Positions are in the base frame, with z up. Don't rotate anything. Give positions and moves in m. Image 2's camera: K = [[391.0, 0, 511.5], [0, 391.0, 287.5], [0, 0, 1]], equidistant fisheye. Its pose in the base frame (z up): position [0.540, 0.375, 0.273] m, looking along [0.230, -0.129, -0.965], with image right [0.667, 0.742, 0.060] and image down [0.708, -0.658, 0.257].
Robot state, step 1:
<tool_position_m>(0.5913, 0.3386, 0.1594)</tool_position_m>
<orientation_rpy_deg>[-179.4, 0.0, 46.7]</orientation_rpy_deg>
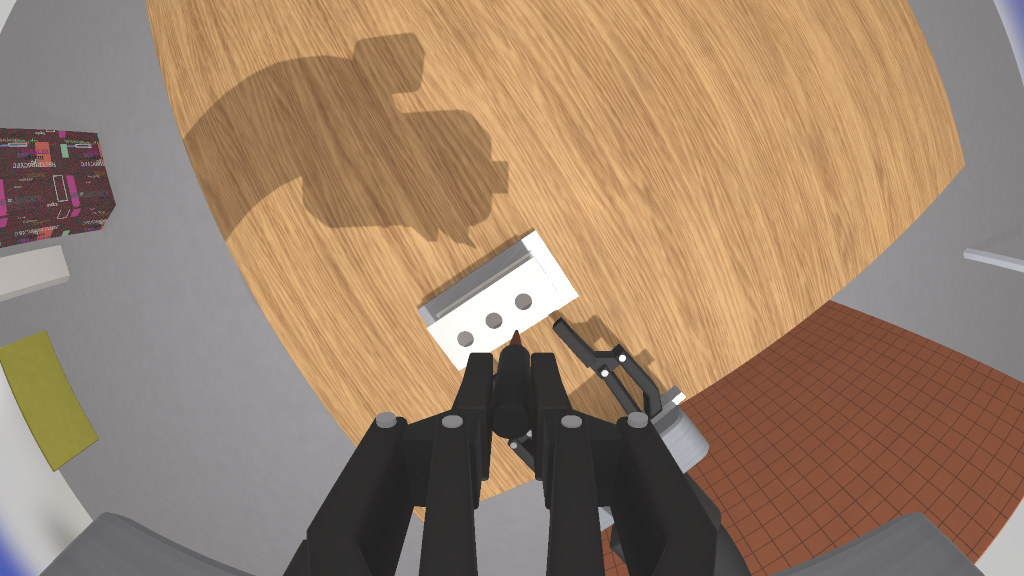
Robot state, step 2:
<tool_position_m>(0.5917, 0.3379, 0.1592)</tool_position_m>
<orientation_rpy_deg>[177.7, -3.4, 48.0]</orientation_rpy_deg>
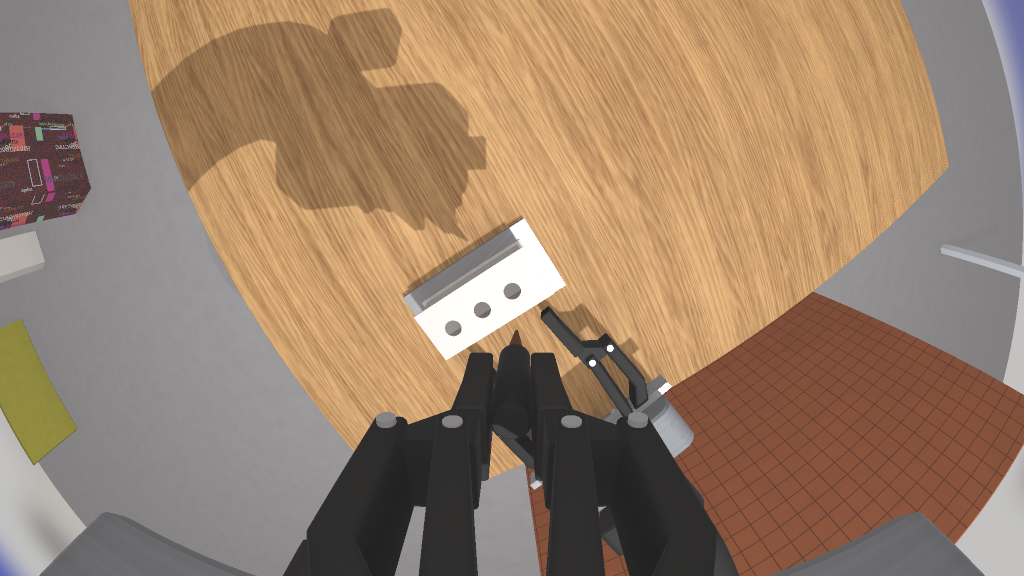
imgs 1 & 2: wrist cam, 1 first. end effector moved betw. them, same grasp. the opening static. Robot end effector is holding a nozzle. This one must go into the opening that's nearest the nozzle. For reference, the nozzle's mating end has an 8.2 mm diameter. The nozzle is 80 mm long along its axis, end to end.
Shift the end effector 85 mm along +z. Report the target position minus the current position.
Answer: (0.0000, 0.0000, 0.0850)
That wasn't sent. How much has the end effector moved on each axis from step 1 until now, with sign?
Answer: (0.0004, -0.0007, -0.0002)
